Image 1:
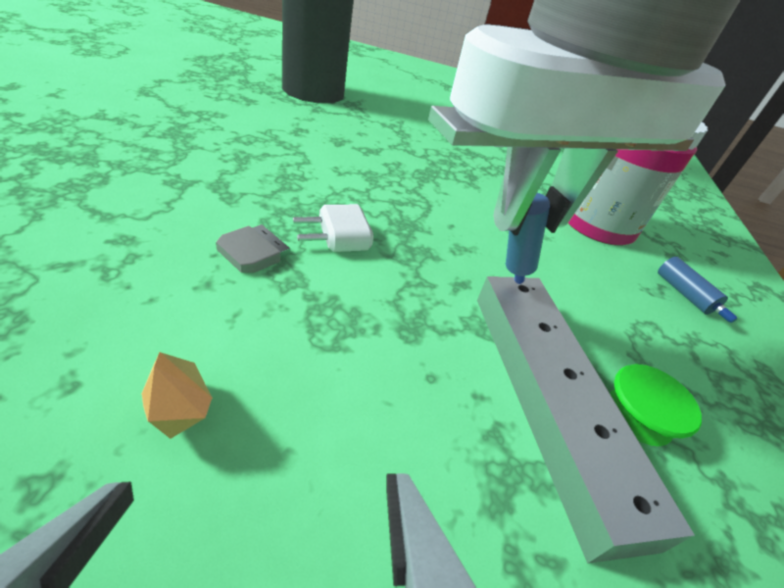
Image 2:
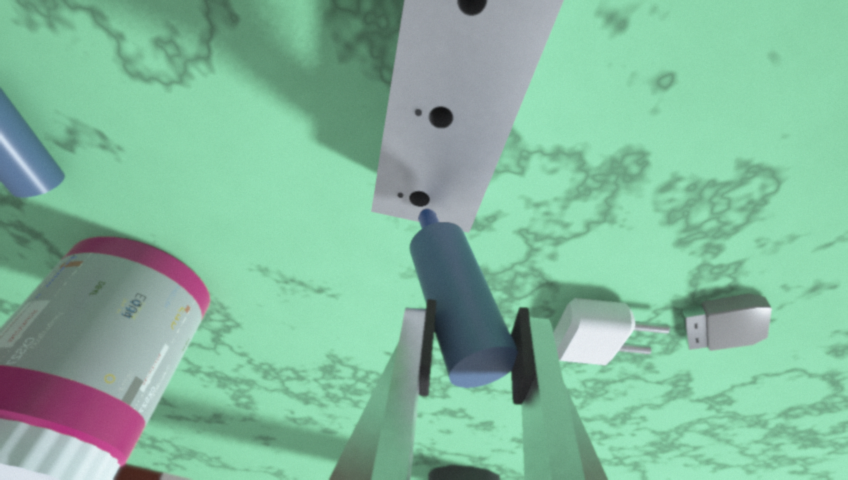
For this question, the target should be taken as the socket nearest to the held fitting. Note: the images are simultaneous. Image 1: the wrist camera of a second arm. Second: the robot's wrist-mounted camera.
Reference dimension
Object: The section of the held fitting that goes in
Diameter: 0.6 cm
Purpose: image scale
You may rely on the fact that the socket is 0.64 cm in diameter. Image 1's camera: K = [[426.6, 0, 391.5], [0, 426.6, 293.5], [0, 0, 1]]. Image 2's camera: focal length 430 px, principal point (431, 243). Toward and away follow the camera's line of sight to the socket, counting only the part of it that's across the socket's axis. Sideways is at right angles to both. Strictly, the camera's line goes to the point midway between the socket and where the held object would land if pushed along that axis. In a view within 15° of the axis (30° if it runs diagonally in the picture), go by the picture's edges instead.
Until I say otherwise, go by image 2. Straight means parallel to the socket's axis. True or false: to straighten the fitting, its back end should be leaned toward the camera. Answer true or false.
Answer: false

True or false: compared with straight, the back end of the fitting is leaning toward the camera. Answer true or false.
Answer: true

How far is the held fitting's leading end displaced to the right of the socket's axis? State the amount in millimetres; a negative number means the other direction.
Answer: 3

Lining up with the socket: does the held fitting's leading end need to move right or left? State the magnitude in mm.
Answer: 3 mm left

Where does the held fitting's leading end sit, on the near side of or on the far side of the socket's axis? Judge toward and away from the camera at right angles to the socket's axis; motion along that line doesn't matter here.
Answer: Far side

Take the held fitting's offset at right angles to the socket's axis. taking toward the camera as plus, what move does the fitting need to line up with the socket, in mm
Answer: +3 mm

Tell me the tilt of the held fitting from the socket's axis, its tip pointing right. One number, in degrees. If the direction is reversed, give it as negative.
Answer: -19

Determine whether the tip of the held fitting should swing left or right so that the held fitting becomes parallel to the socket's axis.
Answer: Right

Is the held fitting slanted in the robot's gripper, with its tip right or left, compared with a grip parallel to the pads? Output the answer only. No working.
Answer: Left
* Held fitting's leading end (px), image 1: (519, 281)
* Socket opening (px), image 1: (523, 288)
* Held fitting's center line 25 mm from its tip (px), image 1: (523, 250)
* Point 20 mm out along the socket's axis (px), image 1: (537, 261)
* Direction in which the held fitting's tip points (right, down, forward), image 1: [0.13, 0.63, 0.76]
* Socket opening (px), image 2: (419, 198)
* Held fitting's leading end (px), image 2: (426, 213)
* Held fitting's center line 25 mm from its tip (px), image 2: (447, 270)
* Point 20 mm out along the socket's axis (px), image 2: (412, 243)
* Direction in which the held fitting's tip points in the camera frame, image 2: [-0.25, -0.68, 0.69]
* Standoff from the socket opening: 3 mm
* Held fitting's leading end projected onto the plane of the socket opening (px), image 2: (426, 207)
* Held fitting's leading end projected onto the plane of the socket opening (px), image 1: (517, 285)
